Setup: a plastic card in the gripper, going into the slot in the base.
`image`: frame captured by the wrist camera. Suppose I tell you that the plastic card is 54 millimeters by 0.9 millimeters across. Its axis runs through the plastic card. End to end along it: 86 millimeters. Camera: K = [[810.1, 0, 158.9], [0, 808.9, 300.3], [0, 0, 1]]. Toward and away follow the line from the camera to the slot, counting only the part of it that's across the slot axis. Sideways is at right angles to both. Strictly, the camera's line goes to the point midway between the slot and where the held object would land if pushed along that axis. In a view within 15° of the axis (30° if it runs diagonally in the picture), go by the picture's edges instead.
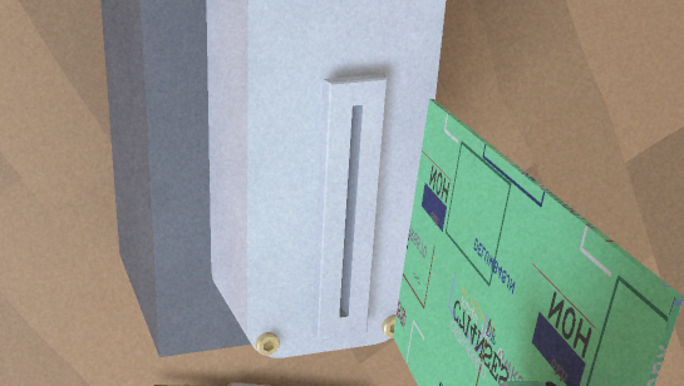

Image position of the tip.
[411, 226]

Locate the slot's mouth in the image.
[350, 217]

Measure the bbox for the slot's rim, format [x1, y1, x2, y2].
[339, 104, 363, 317]

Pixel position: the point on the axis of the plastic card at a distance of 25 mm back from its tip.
[449, 277]

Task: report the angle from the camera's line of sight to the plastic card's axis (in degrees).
28

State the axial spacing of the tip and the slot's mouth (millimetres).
27.9

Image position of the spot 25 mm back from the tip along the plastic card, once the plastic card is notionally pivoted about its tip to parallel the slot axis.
[474, 274]

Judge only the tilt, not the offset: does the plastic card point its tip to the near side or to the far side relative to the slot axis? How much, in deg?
8° to the far side

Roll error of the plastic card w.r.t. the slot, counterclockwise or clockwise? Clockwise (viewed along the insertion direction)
clockwise

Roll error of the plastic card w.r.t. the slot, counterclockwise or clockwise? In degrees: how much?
3° clockwise

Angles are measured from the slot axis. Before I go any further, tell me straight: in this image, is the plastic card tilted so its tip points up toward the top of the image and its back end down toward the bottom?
Yes
